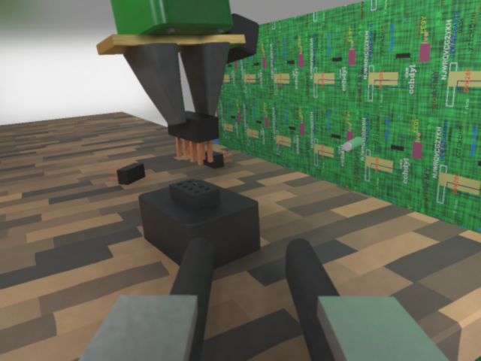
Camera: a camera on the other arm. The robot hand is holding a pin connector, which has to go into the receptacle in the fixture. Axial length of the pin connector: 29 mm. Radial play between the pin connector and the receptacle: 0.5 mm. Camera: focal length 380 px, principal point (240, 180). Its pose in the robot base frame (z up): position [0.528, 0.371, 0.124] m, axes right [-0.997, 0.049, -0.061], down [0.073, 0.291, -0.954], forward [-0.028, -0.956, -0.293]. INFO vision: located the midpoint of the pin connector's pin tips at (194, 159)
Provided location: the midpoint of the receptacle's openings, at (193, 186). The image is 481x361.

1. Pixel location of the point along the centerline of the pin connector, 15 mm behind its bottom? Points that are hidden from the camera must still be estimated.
(193, 137)

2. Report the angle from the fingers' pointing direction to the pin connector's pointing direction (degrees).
13

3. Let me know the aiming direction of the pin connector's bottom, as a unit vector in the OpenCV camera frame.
[0.02, 0.94, 0.35]

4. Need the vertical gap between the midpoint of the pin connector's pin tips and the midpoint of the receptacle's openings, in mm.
20.1

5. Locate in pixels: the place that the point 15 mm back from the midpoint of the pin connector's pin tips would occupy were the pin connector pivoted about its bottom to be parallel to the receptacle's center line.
(192, 136)

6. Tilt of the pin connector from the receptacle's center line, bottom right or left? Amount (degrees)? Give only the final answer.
2° left

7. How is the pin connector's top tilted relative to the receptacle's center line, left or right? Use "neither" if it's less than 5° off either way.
neither

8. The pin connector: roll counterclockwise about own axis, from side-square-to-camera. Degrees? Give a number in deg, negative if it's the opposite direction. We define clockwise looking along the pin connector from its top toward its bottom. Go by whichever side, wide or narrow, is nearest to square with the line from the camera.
+35

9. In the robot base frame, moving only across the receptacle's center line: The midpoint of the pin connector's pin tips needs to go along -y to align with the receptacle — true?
yes

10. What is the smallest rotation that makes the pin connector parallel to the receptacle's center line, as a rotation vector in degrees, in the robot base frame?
[3, 2, 0]

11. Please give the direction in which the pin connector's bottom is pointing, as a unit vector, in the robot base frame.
[0.04, -0.06, -1.00]

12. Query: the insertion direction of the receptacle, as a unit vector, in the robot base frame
[0.00, 0.00, -1.00]

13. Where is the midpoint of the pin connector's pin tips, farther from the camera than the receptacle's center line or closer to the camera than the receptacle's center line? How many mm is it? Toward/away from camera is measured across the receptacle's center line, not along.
Unclear from this view: somewhere between 10.0 mm closer and 0.0 mm. A closer look or another angle would help.

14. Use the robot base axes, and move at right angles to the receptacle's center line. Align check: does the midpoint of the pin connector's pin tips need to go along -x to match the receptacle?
no
